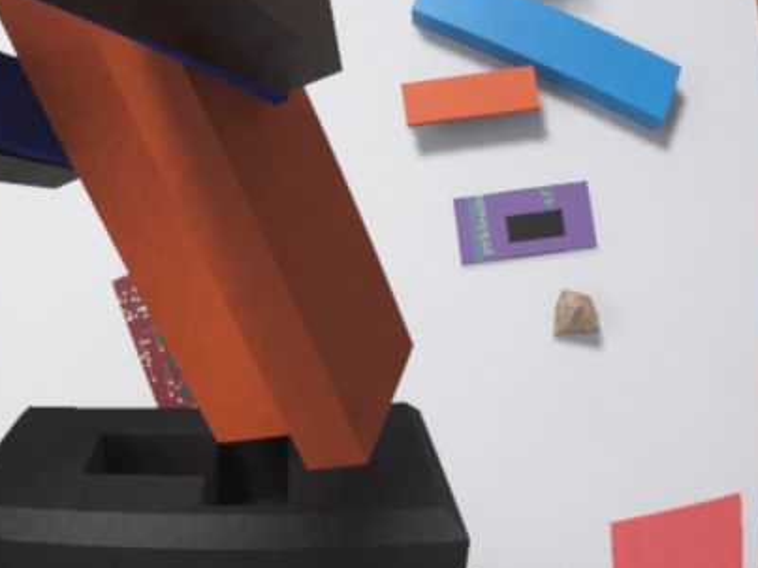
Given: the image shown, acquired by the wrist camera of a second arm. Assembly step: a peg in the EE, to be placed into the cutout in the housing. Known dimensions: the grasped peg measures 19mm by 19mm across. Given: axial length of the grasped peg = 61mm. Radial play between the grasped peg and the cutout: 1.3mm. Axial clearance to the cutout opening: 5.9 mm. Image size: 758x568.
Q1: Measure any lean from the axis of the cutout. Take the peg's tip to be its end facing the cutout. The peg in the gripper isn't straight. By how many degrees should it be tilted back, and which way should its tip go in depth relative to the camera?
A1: 5°, tip toward the camera
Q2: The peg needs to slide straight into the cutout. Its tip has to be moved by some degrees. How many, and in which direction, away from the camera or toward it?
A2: 5 degrees, toward the camera.
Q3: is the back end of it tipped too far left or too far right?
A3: left
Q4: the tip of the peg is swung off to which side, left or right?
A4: right
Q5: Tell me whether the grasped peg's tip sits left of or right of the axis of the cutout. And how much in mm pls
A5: Right, 13 mm
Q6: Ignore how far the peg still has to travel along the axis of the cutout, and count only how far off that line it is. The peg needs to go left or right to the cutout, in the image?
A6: Left
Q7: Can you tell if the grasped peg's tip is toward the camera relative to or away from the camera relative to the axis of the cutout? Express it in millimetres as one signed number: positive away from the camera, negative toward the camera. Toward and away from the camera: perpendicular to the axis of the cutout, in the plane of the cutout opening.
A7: -3
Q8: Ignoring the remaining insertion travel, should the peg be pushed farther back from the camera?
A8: Yes.
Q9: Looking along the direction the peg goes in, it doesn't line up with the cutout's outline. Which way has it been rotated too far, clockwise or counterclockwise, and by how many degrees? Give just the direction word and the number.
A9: clockwise 24
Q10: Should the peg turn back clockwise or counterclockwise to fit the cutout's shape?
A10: counterclockwise
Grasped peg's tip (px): (308, 411)
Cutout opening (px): (188, 454)
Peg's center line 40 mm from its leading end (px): (130, 44)
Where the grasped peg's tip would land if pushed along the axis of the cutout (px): (308, 463)
